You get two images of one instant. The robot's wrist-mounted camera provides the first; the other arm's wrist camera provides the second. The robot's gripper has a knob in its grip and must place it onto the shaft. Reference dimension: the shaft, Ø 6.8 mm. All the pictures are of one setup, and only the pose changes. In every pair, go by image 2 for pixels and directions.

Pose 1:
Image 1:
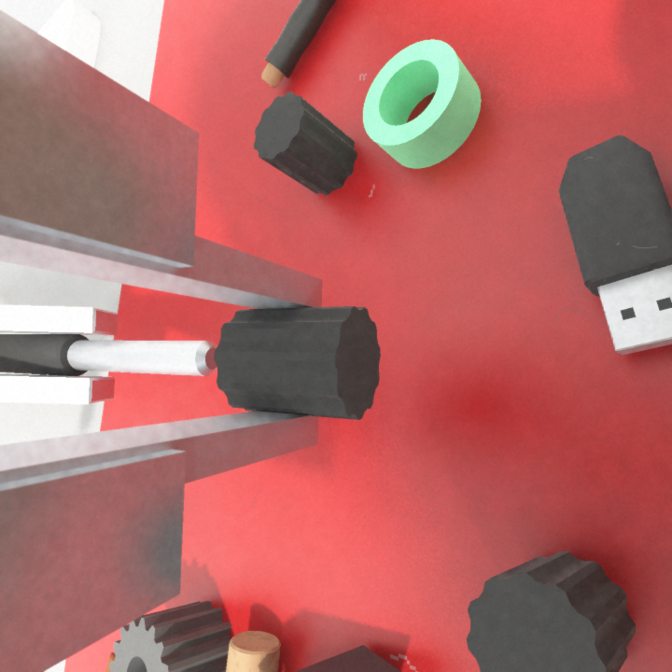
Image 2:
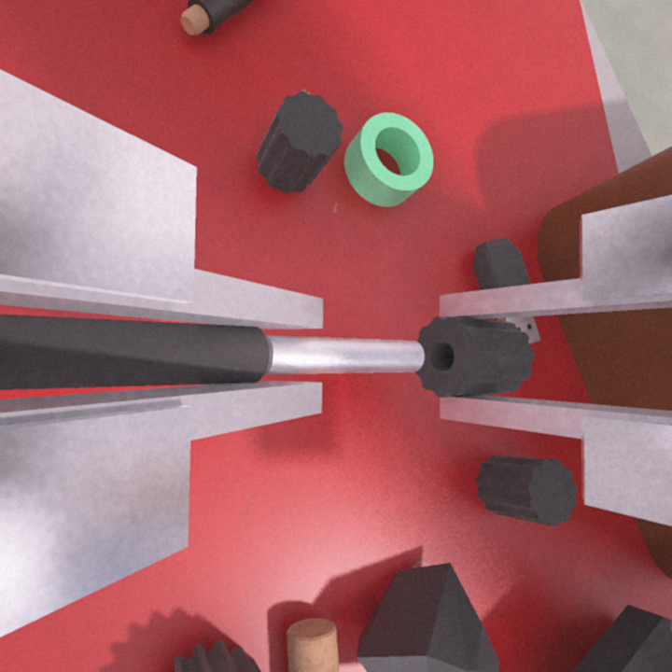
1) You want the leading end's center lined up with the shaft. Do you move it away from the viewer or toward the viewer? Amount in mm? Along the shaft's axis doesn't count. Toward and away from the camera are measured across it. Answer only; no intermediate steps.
0.0 mm
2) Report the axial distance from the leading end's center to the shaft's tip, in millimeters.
8.2 mm

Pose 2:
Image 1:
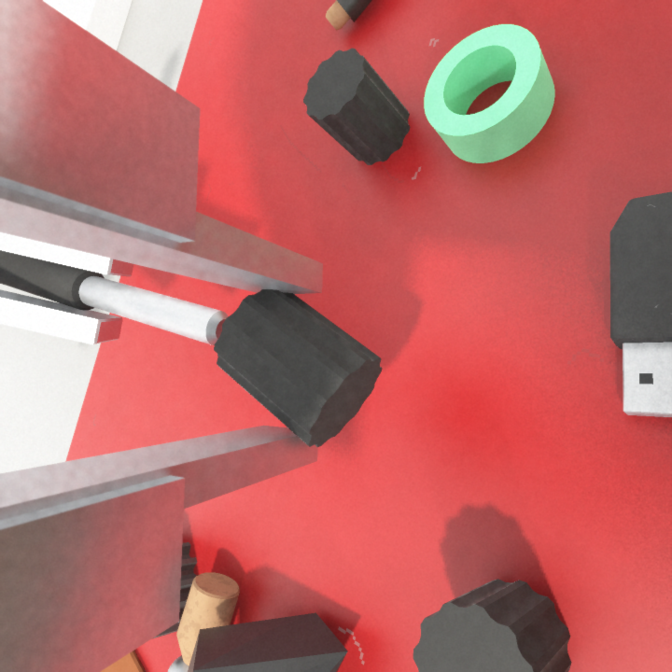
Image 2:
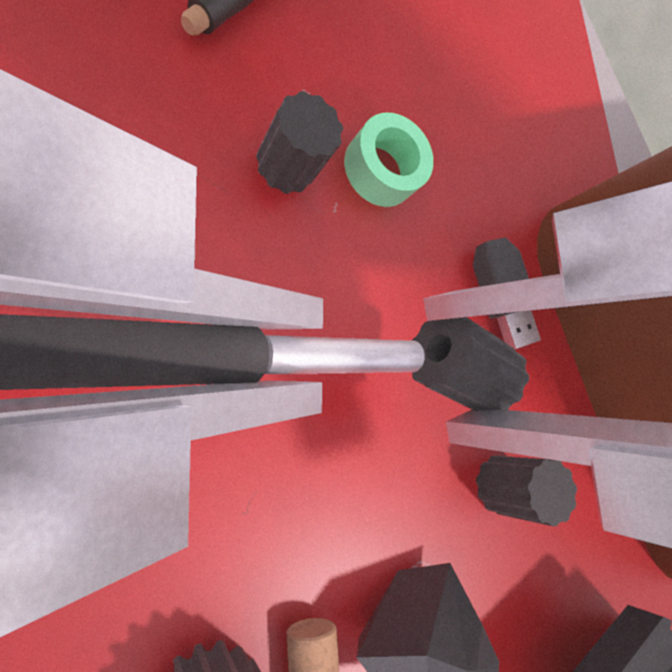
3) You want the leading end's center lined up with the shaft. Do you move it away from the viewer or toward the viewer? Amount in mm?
away, 0.1 mm
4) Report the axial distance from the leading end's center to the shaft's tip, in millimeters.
7.0 mm

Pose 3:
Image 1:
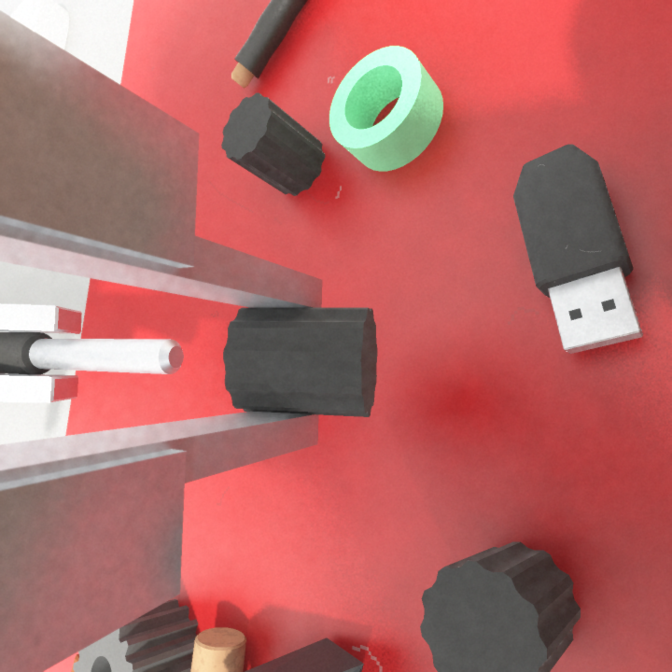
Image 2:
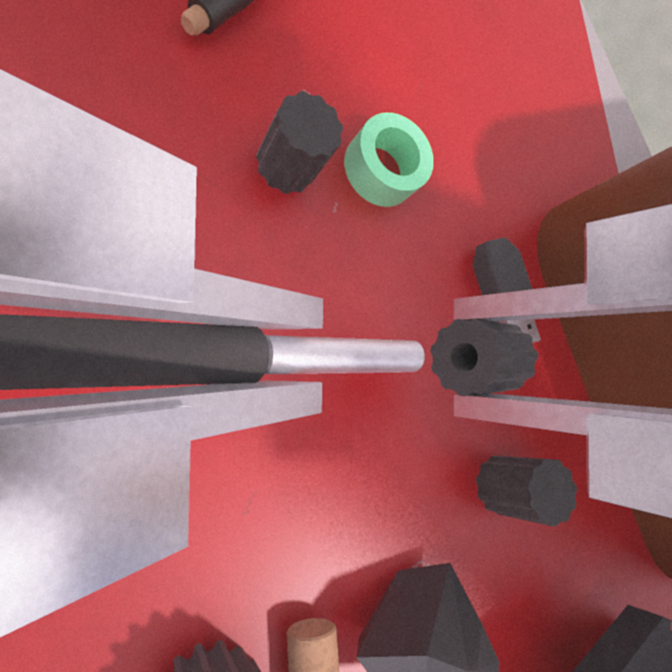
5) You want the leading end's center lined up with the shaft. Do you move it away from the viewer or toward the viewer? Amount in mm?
away, 0.1 mm
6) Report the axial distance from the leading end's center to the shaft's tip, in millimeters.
16.0 mm
